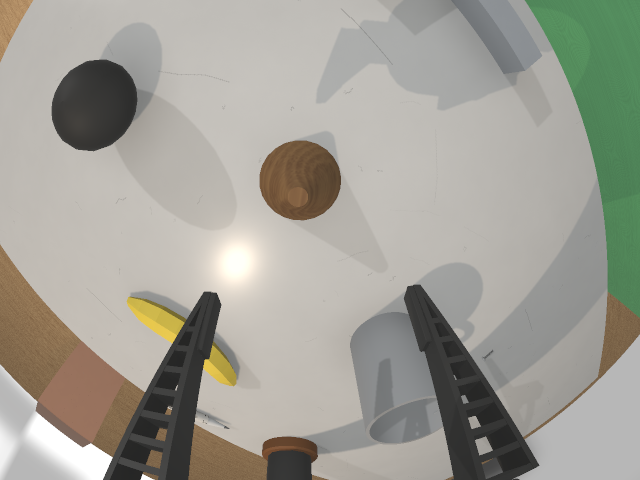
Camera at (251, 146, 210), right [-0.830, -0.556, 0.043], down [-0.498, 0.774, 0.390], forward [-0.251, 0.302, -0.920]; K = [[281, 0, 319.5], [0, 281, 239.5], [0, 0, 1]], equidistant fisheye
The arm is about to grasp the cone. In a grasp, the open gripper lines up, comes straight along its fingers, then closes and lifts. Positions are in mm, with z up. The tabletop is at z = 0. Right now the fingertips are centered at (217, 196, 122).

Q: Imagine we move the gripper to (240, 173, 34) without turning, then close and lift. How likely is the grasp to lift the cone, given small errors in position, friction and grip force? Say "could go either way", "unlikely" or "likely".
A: unlikely

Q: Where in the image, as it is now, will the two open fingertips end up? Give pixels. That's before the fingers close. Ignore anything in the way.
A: (241, 175) and (356, 171)

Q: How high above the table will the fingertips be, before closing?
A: 34 mm
